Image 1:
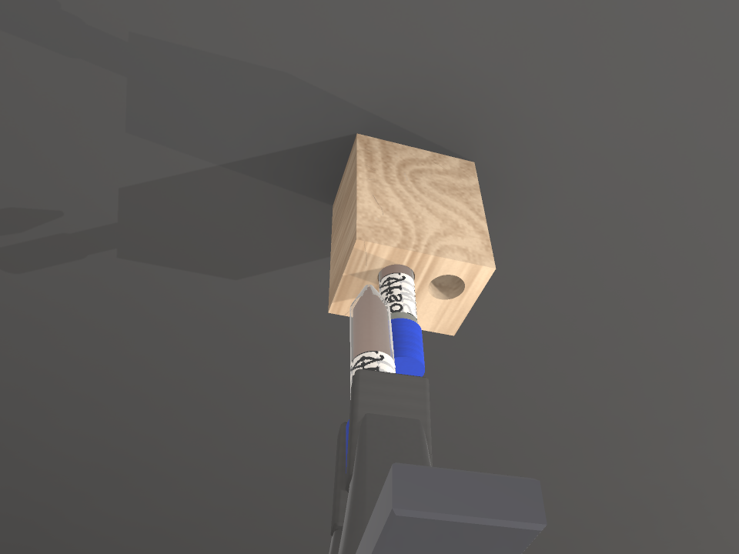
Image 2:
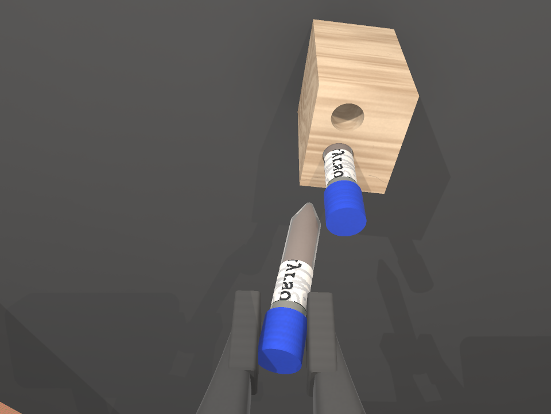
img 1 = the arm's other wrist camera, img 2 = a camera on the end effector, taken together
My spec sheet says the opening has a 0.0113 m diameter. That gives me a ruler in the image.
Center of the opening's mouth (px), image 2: (347, 117)
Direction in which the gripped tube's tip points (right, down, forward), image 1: [-0.03, -0.60, 0.80]
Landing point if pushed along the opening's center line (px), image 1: (368, 248)
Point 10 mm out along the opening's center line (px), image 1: (449, 312)
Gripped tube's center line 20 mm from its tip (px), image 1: (371, 337)
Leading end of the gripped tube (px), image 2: (309, 205)
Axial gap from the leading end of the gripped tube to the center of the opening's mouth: 15.4 mm
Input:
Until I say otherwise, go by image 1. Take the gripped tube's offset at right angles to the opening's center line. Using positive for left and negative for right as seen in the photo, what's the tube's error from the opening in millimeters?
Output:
+22.2 mm
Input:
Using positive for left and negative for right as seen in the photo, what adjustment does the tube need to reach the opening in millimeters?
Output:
-22.2 mm
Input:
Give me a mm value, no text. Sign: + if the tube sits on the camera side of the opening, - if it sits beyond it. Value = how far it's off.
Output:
18.8
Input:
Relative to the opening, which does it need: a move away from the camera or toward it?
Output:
away
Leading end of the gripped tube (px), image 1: (368, 288)
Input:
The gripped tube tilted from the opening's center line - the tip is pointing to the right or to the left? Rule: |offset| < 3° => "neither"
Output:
neither
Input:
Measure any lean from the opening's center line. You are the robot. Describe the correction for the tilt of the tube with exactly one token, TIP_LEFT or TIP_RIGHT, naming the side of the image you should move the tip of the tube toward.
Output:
TIP_RIGHT
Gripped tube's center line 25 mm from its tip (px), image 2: (298, 258)
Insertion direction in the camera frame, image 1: [-0.01, -0.72, 0.69]
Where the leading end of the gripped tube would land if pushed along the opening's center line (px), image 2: (308, 177)
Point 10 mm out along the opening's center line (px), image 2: (350, 134)
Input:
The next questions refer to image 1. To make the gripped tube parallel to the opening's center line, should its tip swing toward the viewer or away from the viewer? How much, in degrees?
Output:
Toward, 9°
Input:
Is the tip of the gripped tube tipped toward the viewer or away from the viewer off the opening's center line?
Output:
Away
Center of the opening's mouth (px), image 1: (446, 287)
